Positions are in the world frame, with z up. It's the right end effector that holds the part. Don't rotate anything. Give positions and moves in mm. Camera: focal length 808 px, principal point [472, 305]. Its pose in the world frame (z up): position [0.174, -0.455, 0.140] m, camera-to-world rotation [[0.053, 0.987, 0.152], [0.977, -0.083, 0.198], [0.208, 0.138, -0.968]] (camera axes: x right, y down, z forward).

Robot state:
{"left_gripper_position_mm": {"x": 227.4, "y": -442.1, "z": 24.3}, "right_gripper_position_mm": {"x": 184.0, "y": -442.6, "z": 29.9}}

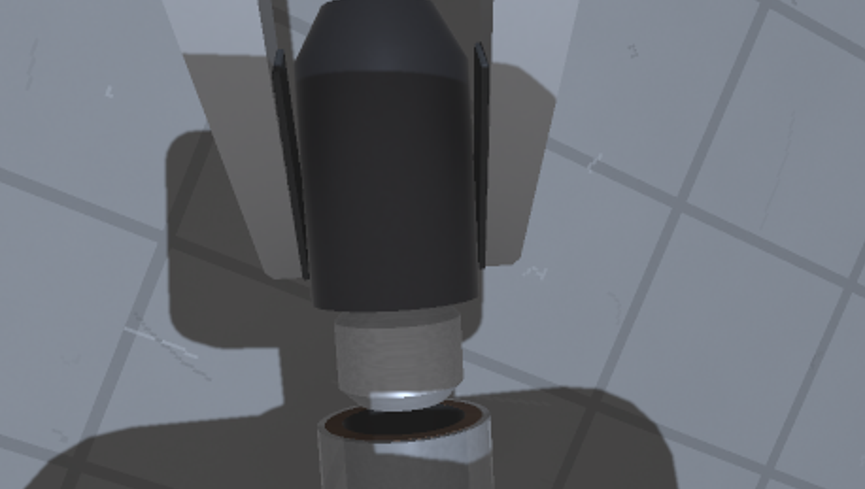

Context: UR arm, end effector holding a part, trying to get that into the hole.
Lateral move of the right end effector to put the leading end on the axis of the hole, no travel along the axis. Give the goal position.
{"x": 184.2, "y": -441.9, "z": 24.3}
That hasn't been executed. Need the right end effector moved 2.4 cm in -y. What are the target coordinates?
{"x": 184.0, "y": -466.6, "z": 29.9}
